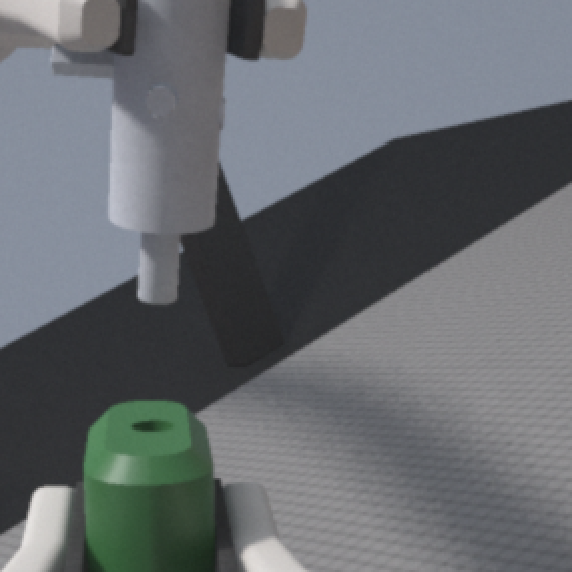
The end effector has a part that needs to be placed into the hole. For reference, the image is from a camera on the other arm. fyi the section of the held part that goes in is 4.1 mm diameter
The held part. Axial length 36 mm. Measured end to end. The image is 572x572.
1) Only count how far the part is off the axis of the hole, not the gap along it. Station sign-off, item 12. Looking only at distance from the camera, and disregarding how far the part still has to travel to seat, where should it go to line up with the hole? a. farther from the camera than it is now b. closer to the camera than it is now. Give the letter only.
b

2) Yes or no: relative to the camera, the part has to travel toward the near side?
Yes

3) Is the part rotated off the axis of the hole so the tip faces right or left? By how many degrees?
left, 4°
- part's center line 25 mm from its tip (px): [169, 56]
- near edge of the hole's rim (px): [152, 431]
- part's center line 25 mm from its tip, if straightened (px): [151, 53]
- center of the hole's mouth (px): [152, 426]
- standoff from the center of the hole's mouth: 13.6 mm
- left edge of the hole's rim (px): [131, 426]
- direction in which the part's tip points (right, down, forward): [-0.05, 0.89, 0.45]
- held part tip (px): [157, 298]

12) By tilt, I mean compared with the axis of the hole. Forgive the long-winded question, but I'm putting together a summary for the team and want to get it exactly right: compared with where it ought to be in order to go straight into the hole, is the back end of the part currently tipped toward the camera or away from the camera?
Toward

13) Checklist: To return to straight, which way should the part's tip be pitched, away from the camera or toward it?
The tip should be pitched 10° toward the camera.
